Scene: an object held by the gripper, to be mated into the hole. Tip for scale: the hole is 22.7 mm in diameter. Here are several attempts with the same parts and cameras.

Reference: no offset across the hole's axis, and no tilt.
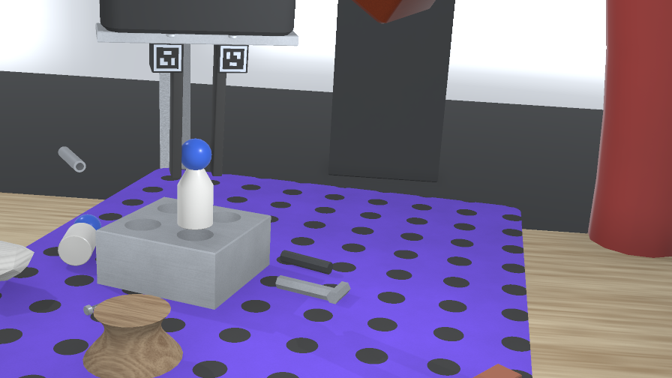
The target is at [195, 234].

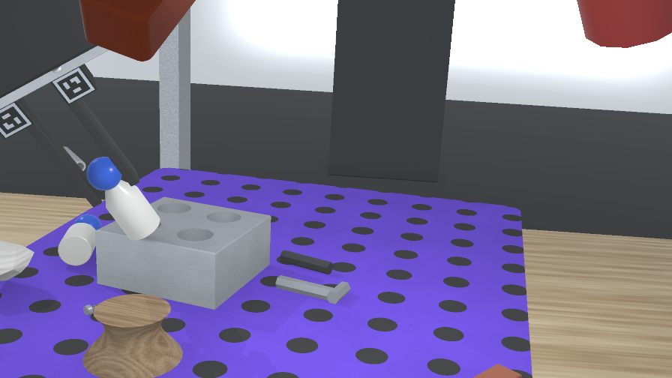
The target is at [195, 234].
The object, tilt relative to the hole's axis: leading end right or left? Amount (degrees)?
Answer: right, 29 degrees
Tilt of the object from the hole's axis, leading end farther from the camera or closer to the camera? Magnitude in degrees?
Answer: farther, 16 degrees
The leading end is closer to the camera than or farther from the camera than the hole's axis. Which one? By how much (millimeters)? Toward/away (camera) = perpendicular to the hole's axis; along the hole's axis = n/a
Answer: closer, 4.7 mm
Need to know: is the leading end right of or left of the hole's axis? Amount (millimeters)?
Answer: left, 30.5 mm
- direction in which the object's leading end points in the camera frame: [0.38, 0.73, 0.57]
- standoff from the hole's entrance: 6.5 mm

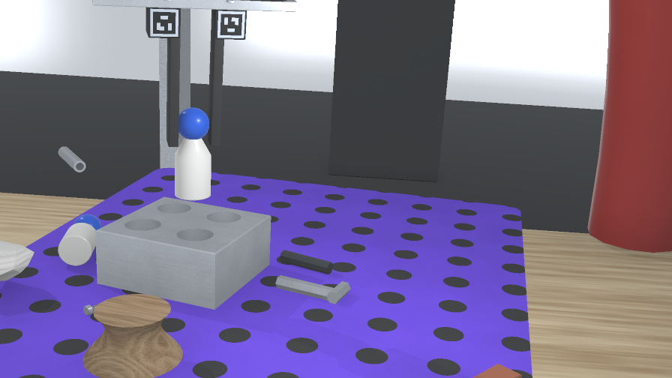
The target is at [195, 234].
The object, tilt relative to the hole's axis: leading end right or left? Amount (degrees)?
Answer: 0 degrees
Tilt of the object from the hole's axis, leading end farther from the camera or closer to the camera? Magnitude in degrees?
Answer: 0 degrees
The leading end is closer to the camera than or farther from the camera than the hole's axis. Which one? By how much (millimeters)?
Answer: closer, 0.9 mm
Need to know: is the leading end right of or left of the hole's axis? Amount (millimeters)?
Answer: left, 1.5 mm
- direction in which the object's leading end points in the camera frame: [-0.06, 0.96, 0.29]
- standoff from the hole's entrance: 26.0 mm

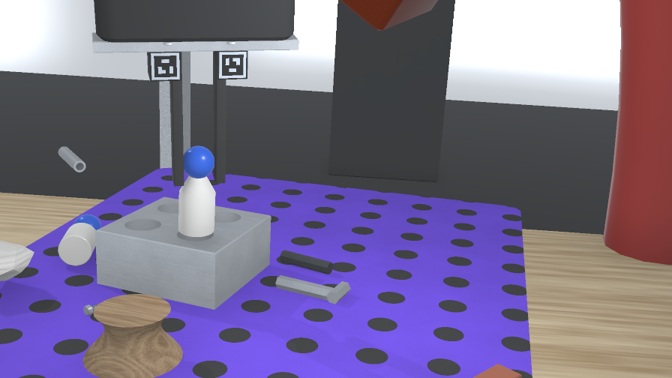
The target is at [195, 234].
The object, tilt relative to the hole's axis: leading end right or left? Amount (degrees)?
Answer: left, 1 degree
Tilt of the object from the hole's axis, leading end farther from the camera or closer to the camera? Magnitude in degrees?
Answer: farther, 5 degrees
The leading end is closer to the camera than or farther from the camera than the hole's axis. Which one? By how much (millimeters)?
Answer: closer, 4.8 mm
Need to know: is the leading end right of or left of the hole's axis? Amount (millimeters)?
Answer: right, 0.6 mm
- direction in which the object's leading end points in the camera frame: [-0.09, 0.92, 0.37]
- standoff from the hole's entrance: 4.7 mm

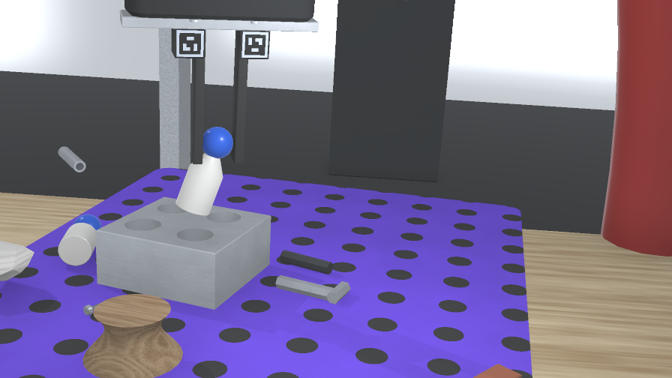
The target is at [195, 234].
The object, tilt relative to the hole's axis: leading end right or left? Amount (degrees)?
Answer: left, 20 degrees
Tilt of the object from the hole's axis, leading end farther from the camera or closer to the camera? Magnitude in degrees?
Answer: closer, 2 degrees
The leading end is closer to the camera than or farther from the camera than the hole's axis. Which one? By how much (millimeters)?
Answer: farther, 2.9 mm
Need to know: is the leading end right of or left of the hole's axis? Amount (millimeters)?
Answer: left, 2.0 mm
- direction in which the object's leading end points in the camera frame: [-0.38, 0.91, 0.18]
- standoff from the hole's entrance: 15.9 mm

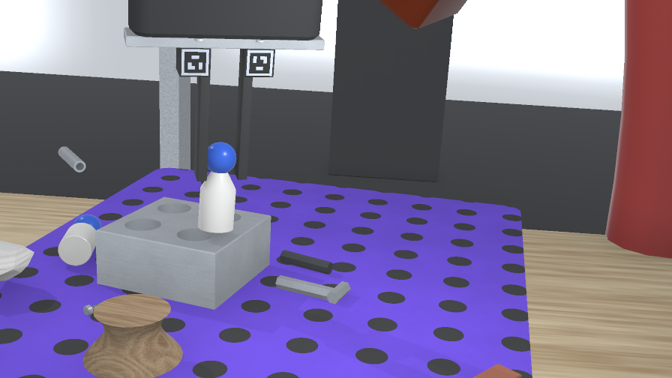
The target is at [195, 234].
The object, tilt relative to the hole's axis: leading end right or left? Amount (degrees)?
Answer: left, 3 degrees
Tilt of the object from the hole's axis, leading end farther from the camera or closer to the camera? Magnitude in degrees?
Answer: closer, 3 degrees
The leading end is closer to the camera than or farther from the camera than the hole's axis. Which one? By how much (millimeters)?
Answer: closer, 3.3 mm
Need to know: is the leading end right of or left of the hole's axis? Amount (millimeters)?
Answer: right, 12.4 mm
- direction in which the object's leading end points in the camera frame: [-0.10, 0.97, 0.23]
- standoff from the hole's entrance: 5.3 mm

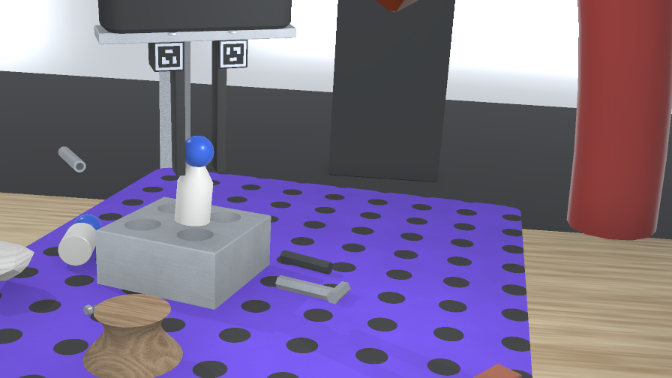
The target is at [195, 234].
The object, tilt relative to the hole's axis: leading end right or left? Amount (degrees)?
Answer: left, 4 degrees
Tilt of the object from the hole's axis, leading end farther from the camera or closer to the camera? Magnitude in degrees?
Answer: closer, 1 degree
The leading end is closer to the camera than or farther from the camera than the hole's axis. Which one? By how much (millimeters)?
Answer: farther, 1.3 mm
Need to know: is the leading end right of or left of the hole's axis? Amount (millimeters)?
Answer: left, 1.9 mm
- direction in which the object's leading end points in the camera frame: [-0.13, 0.96, 0.27]
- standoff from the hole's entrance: 8.5 mm

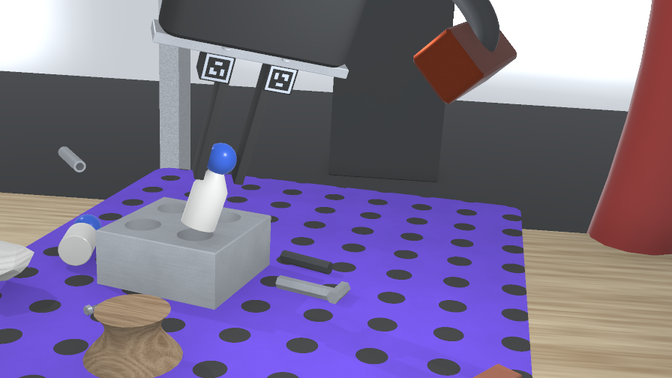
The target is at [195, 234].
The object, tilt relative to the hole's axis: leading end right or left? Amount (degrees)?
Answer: left, 18 degrees
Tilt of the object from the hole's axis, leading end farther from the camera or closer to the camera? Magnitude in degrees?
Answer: closer, 3 degrees
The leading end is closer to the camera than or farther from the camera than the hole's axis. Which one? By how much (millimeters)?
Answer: closer, 2.4 mm
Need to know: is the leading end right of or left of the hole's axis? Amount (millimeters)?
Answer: right, 1.4 mm
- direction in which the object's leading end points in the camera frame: [-0.35, 0.92, 0.17]
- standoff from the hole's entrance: 6.6 mm
